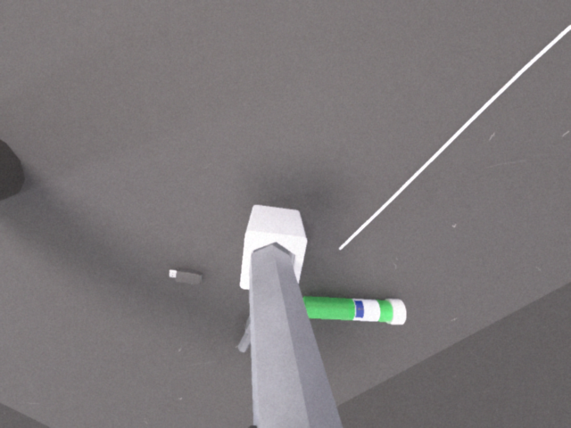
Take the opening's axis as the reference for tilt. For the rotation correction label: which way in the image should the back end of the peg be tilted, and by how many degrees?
Left, 7°

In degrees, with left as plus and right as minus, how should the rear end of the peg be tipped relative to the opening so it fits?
+7°

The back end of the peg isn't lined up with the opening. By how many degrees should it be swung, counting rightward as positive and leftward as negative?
-7°

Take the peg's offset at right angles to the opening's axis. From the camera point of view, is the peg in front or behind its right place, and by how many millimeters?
In front, 3.7 mm

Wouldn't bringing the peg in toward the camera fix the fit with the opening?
No

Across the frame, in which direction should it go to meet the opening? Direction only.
right

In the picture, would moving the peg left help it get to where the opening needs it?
No

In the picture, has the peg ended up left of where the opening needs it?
Yes

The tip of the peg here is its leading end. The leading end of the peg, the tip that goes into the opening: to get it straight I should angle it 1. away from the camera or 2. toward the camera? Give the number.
1

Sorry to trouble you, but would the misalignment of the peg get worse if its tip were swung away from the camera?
No
